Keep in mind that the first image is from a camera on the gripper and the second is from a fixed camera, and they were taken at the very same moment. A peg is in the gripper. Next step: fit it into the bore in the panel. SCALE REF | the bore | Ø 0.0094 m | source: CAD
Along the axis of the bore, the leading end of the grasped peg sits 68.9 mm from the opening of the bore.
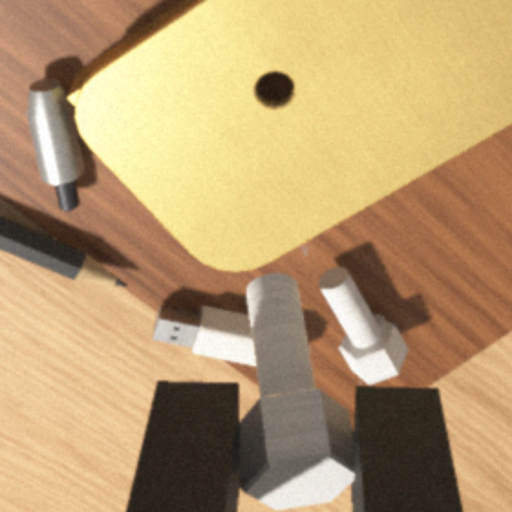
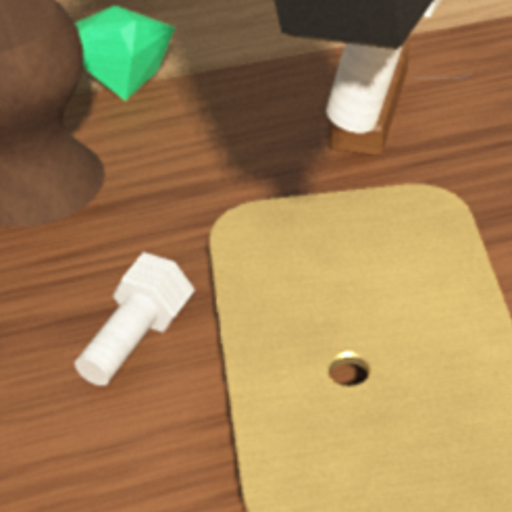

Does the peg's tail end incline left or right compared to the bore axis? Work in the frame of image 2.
Right

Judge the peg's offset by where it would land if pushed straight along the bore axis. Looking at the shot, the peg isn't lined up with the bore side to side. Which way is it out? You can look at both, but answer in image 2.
Right

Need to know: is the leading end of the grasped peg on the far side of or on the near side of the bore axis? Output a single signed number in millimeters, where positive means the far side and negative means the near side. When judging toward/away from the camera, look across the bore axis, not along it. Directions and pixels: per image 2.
-2.9

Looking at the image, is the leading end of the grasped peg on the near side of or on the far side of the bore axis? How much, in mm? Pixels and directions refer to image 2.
Near side, 2.9 mm
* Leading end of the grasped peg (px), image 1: [272, 289]
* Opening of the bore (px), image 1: [275, 90]
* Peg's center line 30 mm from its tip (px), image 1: [297, 453]
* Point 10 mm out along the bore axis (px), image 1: [276, 111]
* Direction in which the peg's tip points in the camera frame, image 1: [-0.13, -0.69, 0.72]
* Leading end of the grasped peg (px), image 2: [351, 115]
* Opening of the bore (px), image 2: [349, 369]
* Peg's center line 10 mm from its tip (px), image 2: [367, 64]
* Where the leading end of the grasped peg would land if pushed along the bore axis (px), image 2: [352, 379]
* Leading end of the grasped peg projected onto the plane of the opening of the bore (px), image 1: [265, 97]
